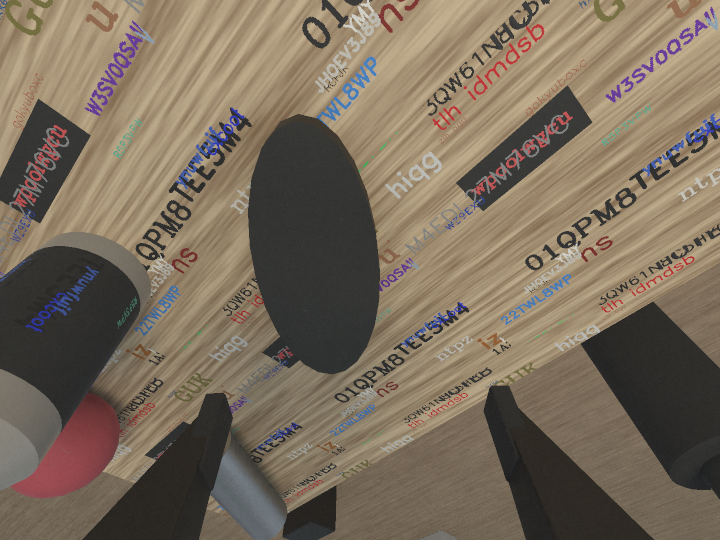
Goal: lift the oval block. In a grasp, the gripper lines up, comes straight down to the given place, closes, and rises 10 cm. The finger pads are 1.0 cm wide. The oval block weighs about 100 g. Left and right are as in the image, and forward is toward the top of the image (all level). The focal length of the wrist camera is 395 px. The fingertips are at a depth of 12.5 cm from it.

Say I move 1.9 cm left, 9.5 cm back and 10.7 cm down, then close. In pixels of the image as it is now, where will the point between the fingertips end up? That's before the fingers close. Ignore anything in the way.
(326, 358)

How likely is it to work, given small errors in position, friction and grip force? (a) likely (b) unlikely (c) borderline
b

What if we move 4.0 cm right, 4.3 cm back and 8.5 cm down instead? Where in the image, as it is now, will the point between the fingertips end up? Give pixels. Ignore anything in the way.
(426, 320)

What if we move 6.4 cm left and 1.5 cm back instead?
(167, 434)

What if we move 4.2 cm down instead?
(356, 314)

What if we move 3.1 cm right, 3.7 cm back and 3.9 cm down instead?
(426, 380)

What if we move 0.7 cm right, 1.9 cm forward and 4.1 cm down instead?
(375, 278)

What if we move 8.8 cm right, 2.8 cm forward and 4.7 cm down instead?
(588, 246)
